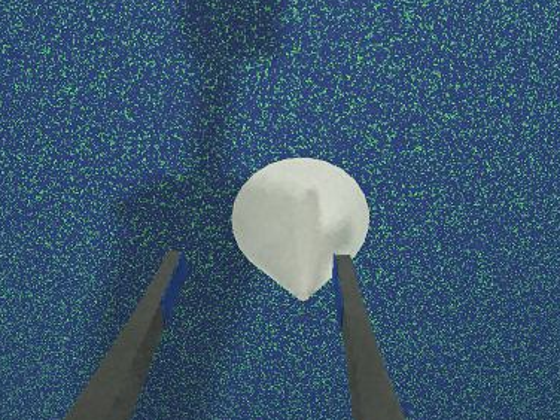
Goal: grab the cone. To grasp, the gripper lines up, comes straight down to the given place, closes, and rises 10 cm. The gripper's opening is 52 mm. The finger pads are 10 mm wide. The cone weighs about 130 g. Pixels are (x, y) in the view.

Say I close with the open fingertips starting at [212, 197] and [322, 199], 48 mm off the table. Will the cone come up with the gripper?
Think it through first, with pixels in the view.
Way in: clear.
Between the pads: nothing. They close 15 mm to the side of it.
Answer: No.
